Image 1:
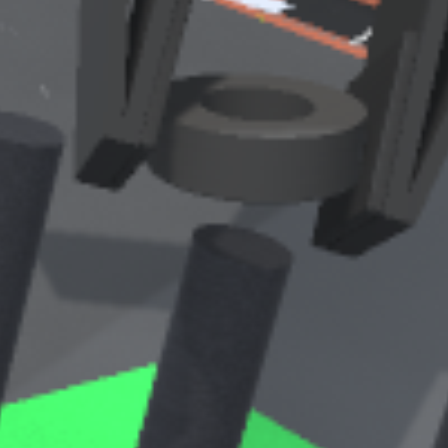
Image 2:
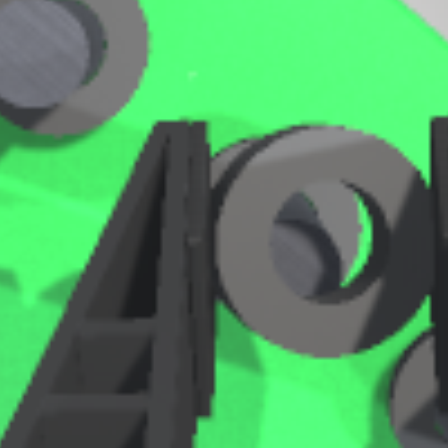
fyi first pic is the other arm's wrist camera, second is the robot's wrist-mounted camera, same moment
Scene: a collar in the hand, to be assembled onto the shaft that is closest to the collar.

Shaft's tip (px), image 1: (243, 245)
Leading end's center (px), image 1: (253, 168)
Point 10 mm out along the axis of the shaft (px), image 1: (273, 138)
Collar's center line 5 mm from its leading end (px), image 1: (257, 110)
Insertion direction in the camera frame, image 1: [-0.25, 0.92, 0.30]
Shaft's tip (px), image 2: (289, 273)
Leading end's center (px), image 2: (312, 236)
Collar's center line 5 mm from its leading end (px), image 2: (328, 241)
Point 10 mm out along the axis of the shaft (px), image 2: (294, 287)
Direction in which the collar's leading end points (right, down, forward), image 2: [-0.23, -0.07, 0.97]
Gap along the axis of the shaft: 8 mm
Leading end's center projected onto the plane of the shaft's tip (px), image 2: (307, 226)
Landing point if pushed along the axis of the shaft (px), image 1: (228, 258)
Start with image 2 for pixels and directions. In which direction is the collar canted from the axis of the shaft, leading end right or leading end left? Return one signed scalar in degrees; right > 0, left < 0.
-11
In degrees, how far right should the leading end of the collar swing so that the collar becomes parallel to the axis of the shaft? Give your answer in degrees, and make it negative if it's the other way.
11
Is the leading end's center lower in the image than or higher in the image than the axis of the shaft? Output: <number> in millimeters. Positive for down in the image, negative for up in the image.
-4
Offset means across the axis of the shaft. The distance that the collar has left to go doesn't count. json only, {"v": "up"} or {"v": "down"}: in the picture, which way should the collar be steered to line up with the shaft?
{"v": "down"}
